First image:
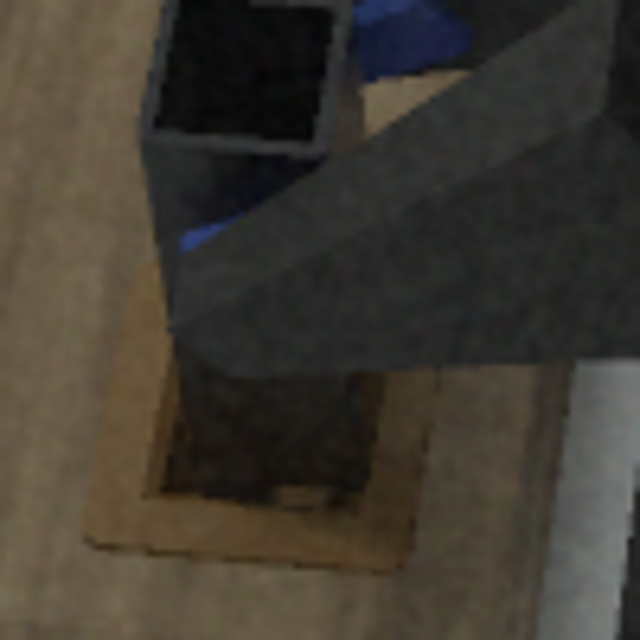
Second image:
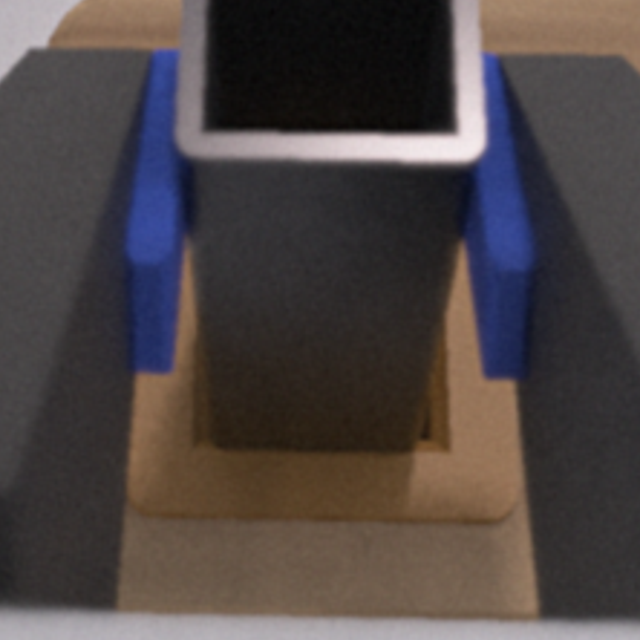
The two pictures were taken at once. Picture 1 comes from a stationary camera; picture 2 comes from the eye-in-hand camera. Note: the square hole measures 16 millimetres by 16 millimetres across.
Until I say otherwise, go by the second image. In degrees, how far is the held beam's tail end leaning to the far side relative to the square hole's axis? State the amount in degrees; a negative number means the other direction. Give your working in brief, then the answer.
If it were straight, the held beam would be seen about 19° from end-on
It's seen about 19° from end-on
Its tail end leans 19 - 19 = 0°
So: 0
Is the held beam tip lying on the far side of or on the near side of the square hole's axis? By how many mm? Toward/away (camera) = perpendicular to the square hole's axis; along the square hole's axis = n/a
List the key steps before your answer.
The second image: bottom at (313, 348), square hole at (321, 325)
The first image: bottom at (292, 407), square hole at (267, 411)
Let g be the gap along the axis, d the offset away from the second image's camera, and s the offset to the right in the second image
s ≈ -0.5 mm
In the second image it looks -1.6 mm out along the axis: 0.34 g + 0.94 d = -1.6
In the first image it looks 0.0 mm out along the axis: 0.52 g + 0.29 d + 0.8 s = 0.0
Solving: g = 2.2 mm, d = -2.5 mm
So: Near side, 2.5 mm
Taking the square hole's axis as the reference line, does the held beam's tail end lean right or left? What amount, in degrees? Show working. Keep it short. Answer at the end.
Bottom at (313, 348)
50 mm back along its center line: (329, 24)
If it were straight, that would be at (328, 15)
The difference has a component of 1.9 px right
At about 19.77 px/mm, that's 1.9 / 19.77 = 0.1 mm
Its tail end leans asin(0.1 / 50) = 0° that way
So: 0°
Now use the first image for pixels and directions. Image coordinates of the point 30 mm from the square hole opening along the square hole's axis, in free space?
(235, 217)
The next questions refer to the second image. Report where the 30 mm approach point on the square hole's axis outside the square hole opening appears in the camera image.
(329, 154)
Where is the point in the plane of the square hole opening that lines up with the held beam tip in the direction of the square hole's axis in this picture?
(313, 357)
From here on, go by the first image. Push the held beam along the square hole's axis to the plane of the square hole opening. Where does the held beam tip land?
(294, 419)
